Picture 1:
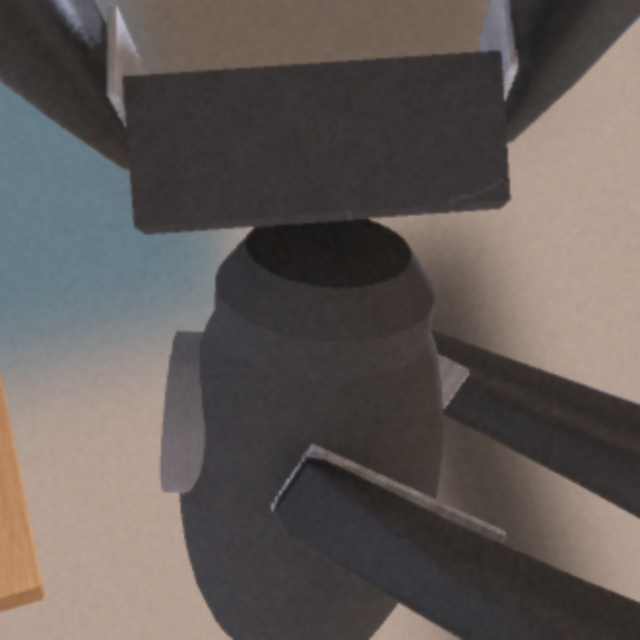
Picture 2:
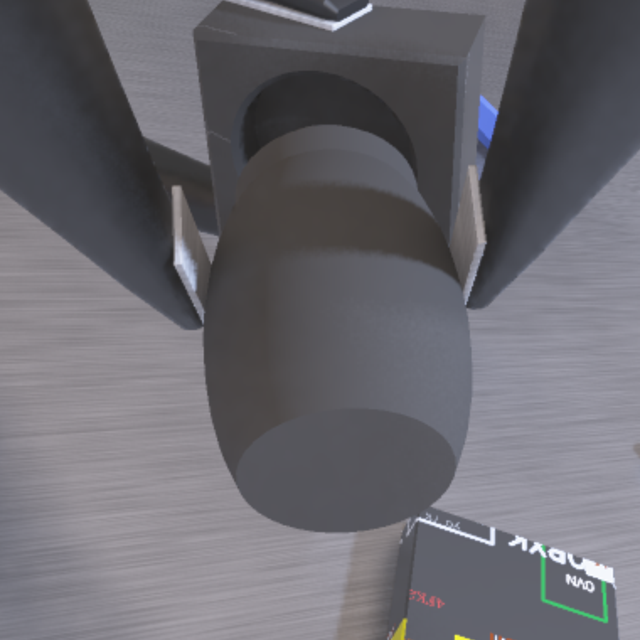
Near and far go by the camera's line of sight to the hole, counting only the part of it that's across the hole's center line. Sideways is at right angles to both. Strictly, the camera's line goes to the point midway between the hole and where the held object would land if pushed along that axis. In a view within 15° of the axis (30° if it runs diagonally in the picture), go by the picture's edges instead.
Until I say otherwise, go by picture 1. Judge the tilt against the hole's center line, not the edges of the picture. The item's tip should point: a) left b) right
a
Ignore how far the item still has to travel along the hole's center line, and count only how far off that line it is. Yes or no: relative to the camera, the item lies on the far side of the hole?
Yes
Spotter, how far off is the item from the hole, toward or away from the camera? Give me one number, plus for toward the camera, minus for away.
-2.1 mm
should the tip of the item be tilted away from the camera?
yes
